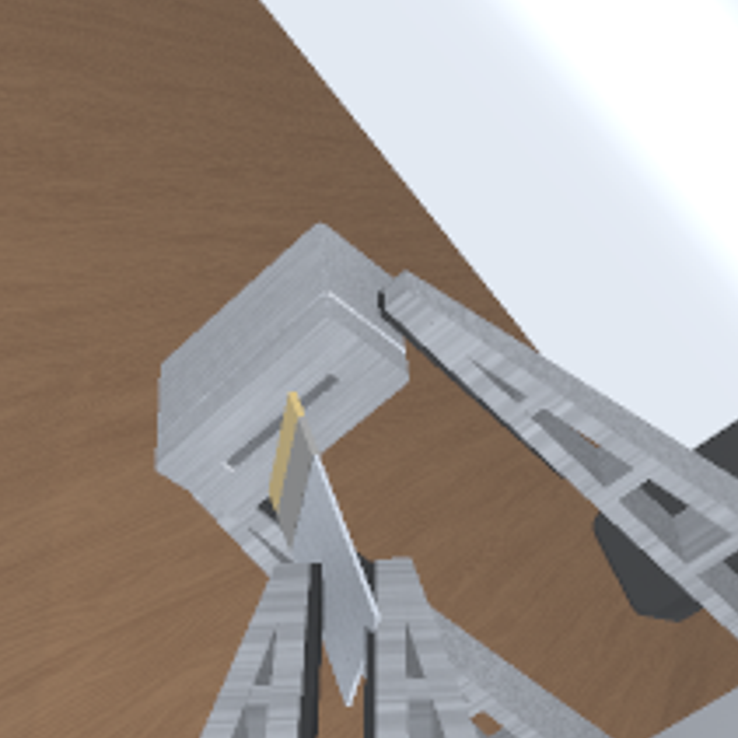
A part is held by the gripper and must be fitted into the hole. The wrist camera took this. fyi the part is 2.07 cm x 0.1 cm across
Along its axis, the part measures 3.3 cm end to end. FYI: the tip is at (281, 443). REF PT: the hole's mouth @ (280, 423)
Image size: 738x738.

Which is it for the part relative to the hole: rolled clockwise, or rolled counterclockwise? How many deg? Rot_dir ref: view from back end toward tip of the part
Counterclockwise, 37 degrees
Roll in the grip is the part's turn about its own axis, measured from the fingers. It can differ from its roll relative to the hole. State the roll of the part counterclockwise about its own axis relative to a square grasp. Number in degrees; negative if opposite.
-13
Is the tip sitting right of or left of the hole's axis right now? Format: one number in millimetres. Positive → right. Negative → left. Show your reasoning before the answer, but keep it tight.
Tip at (281, 443), hole at (280, 423)
Gap along the axis ≈ 12.6 mm
Pushed straight in, it lands at (278, 382)
Its miss has a component of 0.1 px left
Scale that way ≈ 7.33 px/mm
Offset = 0.1 / 7.33 = 0.0 mm
=> 0.0
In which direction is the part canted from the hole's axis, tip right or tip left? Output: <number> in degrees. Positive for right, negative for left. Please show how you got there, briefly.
Tip at (281, 443)
30 mm back along its center line: (353, 639)
If it were straight, that would be at (289, 614)
The difference has a component of 64.0 px right
At about 8.6 px/mm, that's 64.0 / 8.6 = 7.4 mm
Its back end leans asin(7.4 / 30) = 14° that way, so its tip points left
=> -14
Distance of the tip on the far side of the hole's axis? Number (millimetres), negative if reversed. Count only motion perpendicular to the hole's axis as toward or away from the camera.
-7.4
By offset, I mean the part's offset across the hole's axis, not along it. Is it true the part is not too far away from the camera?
Yes
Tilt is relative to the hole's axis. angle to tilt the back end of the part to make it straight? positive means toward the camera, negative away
+14°
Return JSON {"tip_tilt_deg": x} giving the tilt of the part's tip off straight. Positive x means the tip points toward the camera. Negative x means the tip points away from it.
{"tip_tilt_deg": 14}
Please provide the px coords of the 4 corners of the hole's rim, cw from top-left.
(224, 464), (329, 375), (338, 381), (233, 470)
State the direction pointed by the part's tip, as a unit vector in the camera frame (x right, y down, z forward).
[-0.34, -0.77, 0.53]
